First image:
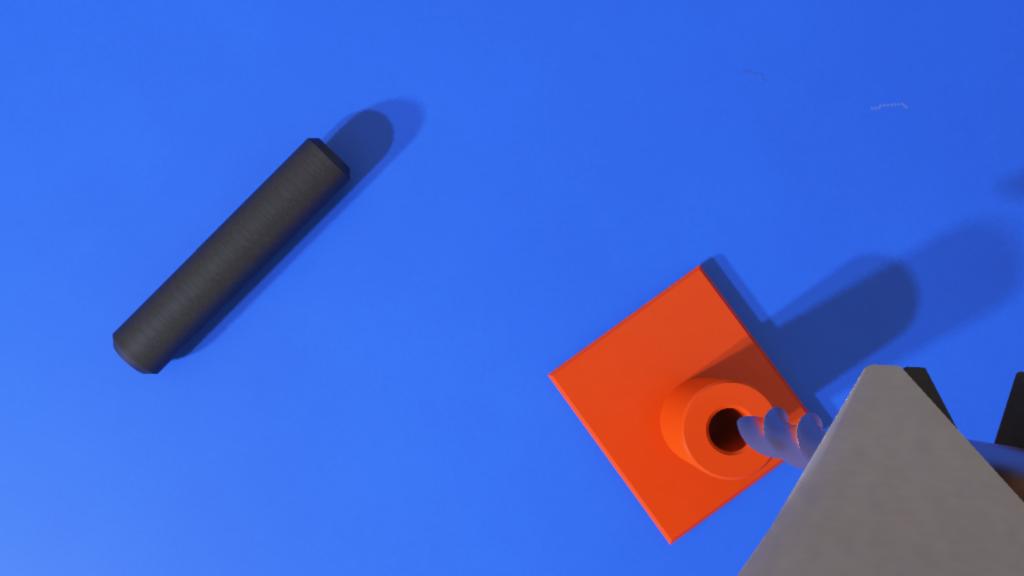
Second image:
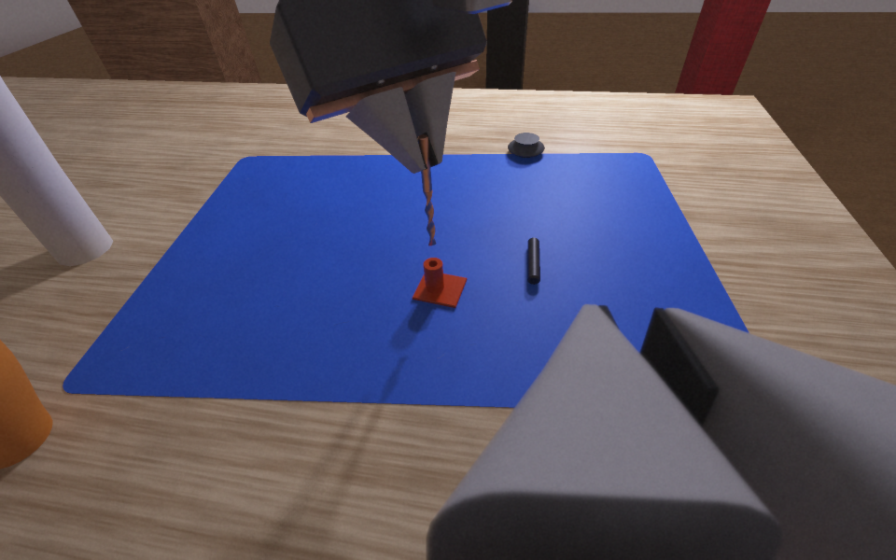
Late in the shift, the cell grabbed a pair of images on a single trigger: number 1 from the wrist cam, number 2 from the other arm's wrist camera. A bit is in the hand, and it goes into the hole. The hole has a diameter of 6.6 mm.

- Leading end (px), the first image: (760, 428)
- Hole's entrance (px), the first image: (731, 430)
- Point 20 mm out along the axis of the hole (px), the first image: (760, 439)
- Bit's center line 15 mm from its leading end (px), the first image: (787, 435)
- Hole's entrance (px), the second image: (432, 263)
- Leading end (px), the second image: (432, 244)
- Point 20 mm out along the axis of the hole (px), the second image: (431, 243)
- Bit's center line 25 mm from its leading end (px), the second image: (429, 216)
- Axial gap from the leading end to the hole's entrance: 20.0 mm
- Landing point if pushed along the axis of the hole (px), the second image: (433, 264)
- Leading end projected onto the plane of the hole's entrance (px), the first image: (731, 419)
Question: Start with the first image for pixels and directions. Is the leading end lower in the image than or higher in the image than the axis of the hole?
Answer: Higher
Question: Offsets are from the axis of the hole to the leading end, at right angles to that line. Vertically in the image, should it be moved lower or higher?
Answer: Lower
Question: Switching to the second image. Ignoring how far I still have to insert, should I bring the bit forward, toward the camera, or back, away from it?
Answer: I should bring it back.
